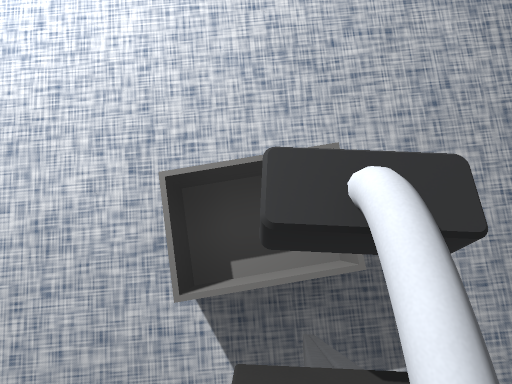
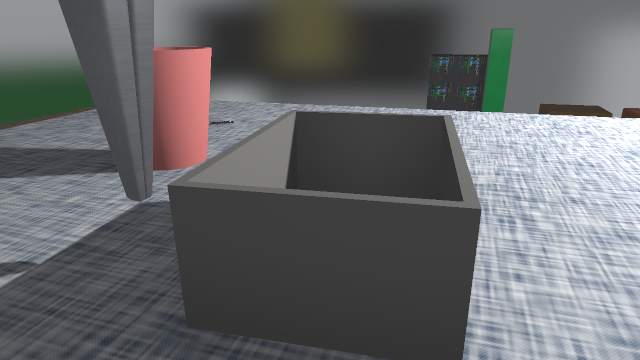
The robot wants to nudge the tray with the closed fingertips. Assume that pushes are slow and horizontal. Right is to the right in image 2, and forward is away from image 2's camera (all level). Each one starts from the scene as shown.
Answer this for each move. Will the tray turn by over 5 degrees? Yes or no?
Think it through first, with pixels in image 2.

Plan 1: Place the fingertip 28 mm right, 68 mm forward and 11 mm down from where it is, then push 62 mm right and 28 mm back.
Center of mass: [348, 210]
Path: [236, 171] to [343, 186]
Looking along the push, its line passes 37 mm left of the center of mass.
Pushing on the left turns it clockwise.
Answer: Yes

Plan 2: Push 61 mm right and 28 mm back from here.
Center of mass: [348, 210]
Path: [140, 198] to [276, 225]
Looking along the push, its line passes 38 mm right of the center of mass.
Pushing on the right turns it counterclockwise.
Answer: Yes

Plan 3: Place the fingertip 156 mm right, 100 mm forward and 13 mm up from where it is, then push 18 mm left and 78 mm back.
Center of mass: [348, 210]
Path: [441, 118] to [447, 151]
Looking along the push, its line passes 41 mm left of the center of mass.
Pushing on the left turns it clockwise.
Answer: Yes

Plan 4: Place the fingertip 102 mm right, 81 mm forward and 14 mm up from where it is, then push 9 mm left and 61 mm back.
Center of mass: [348, 210]
Path: [360, 124] to [353, 152]
The line of the push goes through the center of mass.
That leaves almost no lever to turn it.
Answer: No

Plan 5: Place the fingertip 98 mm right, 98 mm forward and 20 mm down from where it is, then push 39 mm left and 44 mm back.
Center of mass: [348, 210]
Path: [350, 169] to [287, 194]
Looking along the push, its line passes 59 mm right of the center of mass.
Pushing on the right turns it counterclockwise.
Answer: Yes

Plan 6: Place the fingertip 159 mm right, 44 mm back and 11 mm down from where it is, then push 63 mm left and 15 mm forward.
Center of mass: [348, 210]
Path: [557, 272] to [367, 252]
Looking along the push, its line passes 27 mm left of the center of mass.
Pushing on the left turns it clockwise.
Answer: Yes

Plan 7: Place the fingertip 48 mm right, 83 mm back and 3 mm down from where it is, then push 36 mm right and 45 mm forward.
Center of mass: [348, 210]
Path: [202, 332] to [338, 244]
Looking along the push, its line passes 18 mm right of the center of mass.
Pushing on the right turns it counterclockwise.
Answer: Yes

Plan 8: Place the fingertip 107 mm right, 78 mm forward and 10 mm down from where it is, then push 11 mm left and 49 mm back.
Center of mass: [348, 210]
Path: [367, 164] to [355, 194]
Looking along the push, its line passes 1 mm right of the center of mass.
That leaves almost no lever to turn it.
Answer: No
